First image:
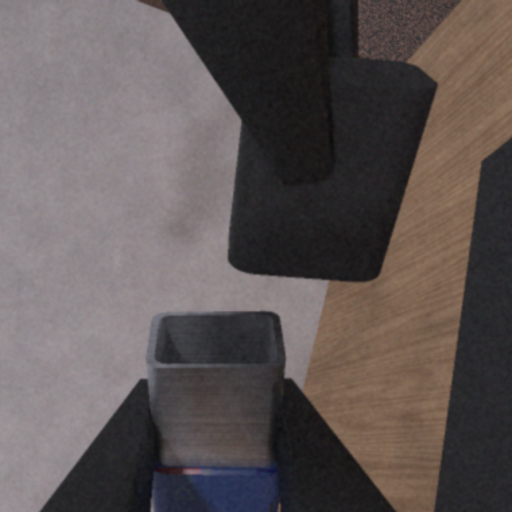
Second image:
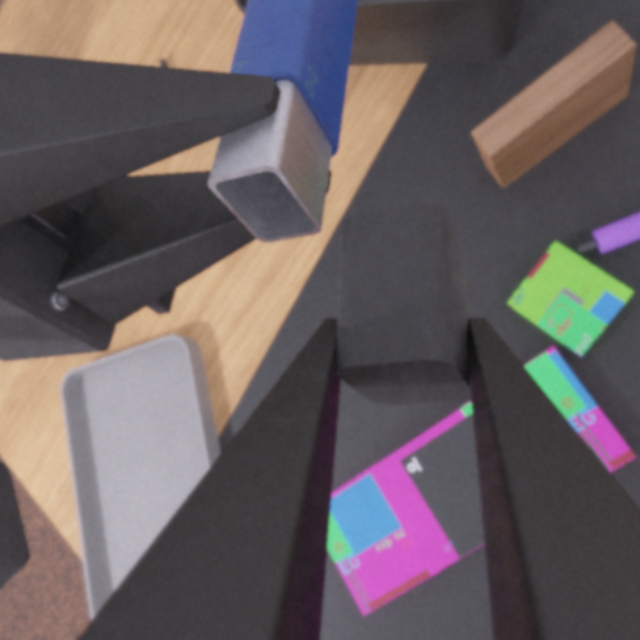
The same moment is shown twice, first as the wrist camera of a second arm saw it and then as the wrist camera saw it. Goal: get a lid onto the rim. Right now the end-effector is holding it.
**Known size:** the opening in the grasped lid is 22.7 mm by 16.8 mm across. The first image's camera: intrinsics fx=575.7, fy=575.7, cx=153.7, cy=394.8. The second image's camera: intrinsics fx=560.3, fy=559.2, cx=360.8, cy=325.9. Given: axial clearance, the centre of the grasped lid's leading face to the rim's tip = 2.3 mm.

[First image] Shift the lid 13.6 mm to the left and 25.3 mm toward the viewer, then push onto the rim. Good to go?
No. Swing the lid's rear end 5° to the left, pivoting on its leading end. Then make that move, and slide it straight on.
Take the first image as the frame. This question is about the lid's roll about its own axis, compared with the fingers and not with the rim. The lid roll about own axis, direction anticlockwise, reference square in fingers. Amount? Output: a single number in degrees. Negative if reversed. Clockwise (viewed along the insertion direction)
+16
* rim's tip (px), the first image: [215, 337]
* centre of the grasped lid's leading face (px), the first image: [300, 252]
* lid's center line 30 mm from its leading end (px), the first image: [337, 71]
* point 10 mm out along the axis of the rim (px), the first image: [215, 282]
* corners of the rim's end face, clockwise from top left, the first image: [152, 312], [279, 310], [287, 367], [144, 367]
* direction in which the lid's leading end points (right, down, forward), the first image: [-0.02, 0.77, 0.64]
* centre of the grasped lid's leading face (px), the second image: [406, 243]
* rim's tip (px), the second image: [267, 207]
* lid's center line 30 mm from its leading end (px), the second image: [407, 384]
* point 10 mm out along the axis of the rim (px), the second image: [259, 249]
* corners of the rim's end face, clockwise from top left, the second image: [202, 180], [274, 163], [325, 232], [261, 244]
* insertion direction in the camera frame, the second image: [0.08, -0.89, 0.45]
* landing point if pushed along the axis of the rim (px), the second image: [407, 233]
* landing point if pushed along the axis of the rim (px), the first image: [299, 263]
